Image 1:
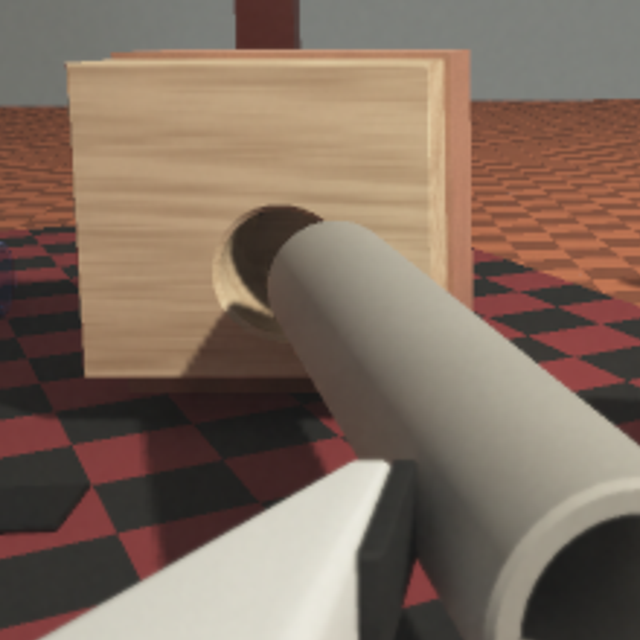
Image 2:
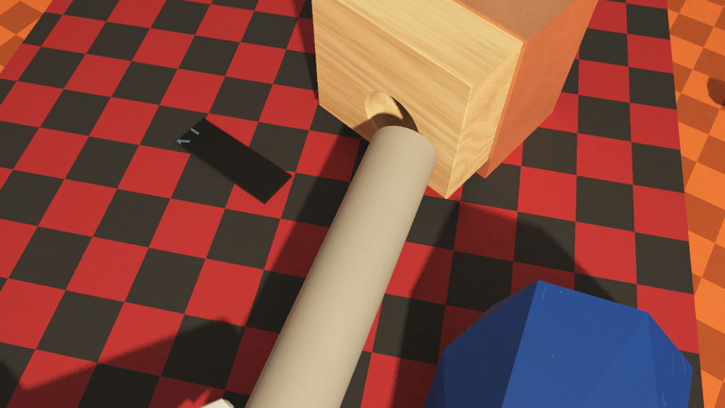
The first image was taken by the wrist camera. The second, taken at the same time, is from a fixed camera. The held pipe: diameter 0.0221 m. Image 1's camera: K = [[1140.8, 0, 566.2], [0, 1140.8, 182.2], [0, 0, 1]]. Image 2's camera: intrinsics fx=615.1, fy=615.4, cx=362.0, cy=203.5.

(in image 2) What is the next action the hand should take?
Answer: Tilt the held pipe's back end 20.3° up in the image and 9.3° away from the camera, pivoting on its leading end. Move the held pipe 9.4 mm up in the image and 3.7 mm away from the camera. Then push it straight in.
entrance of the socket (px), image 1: x=281, y=273
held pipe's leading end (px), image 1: x=333, y=284
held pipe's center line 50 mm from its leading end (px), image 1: x=406, y=368
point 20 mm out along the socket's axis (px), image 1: x=250, y=300
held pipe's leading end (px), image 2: x=404, y=149
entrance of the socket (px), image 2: x=391, y=122
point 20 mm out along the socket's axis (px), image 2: x=349, y=157
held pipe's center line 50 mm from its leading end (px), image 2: x=347, y=281
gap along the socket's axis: 4.9 mm
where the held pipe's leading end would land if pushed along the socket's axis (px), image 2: x=414, y=140
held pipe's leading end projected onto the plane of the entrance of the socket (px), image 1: x=339, y=277
